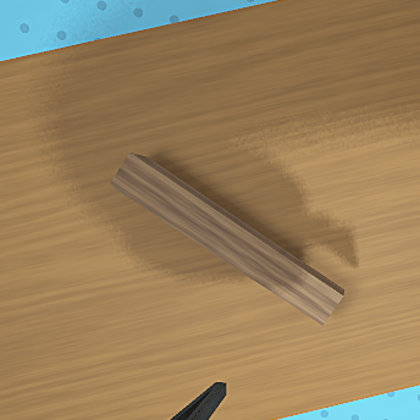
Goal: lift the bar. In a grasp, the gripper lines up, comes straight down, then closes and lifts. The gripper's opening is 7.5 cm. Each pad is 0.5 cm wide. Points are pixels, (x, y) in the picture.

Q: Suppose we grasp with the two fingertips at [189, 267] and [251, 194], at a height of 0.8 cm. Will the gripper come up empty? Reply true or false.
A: false
